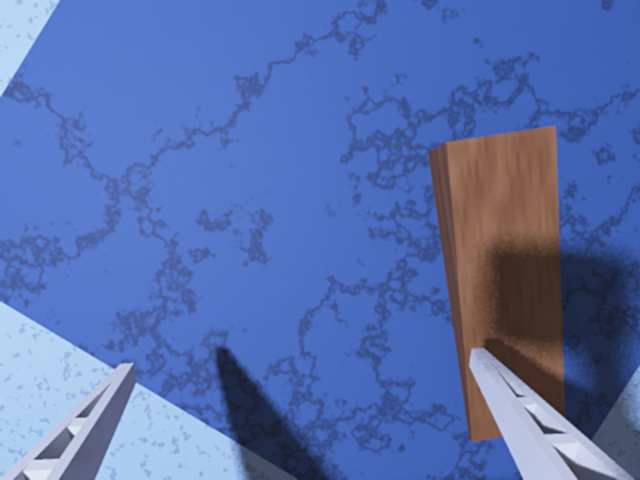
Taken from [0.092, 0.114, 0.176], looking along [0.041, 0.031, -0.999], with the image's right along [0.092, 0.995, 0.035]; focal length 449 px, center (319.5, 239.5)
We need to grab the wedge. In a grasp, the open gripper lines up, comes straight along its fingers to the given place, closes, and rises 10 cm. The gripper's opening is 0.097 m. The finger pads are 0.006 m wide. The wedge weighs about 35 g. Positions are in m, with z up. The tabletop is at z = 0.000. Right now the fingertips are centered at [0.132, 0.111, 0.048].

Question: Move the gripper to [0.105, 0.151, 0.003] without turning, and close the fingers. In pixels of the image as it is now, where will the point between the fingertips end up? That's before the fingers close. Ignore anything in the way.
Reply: [402, 247]

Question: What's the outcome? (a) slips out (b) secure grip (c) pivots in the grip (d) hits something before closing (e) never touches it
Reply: d

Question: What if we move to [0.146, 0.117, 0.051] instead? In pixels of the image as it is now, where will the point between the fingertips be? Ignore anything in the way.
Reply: [332, 411]

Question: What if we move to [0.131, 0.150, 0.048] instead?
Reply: [438, 347]

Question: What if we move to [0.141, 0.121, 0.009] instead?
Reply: [334, 351]

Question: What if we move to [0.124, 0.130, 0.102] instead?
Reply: [416, 403]
